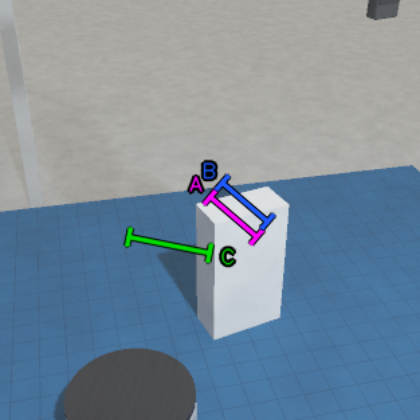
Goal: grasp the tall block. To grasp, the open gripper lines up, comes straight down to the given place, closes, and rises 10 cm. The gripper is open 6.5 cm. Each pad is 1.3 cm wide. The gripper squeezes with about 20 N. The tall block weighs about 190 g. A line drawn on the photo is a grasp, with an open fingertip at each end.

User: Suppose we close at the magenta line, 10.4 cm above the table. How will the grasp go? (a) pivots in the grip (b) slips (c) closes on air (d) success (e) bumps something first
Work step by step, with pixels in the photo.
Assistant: Open fingertips: (210, 196) and (256, 236)
Way in: clear.
The fingers overlap it by 0.5 cm from their tips.
Width at the pads: 3.1 cm
Once gripped, the pads press on it head-on.
Weight: about 190 g
Center of mass: (240, 264), 1.1 cm horizontally from the middle of where it's gripped
The pads can hold that.
Answer: d
